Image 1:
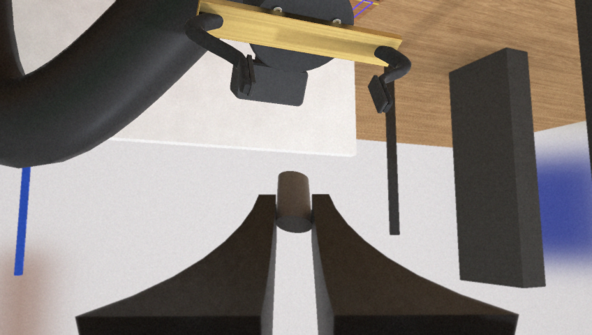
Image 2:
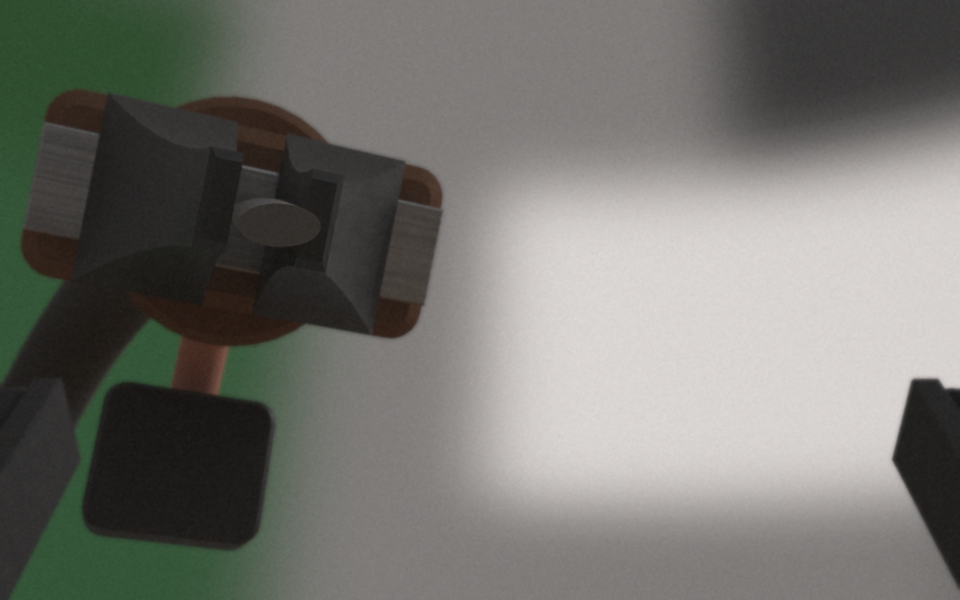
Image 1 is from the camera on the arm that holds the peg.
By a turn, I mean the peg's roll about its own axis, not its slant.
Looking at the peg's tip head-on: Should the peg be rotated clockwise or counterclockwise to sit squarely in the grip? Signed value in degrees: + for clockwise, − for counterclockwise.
10
